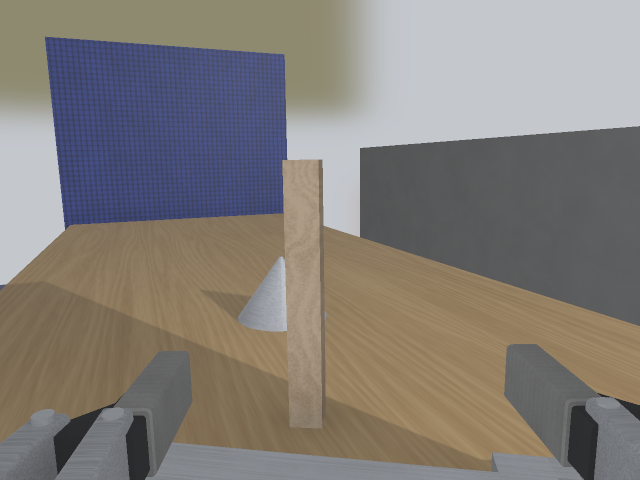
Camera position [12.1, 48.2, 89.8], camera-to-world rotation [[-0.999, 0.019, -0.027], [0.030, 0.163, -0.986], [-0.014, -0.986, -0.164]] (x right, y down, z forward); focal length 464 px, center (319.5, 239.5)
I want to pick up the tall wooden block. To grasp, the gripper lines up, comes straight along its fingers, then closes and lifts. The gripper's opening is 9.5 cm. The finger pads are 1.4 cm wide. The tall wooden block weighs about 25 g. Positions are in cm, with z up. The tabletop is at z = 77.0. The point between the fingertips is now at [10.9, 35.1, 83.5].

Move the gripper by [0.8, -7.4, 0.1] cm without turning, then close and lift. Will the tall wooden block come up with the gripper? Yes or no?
No
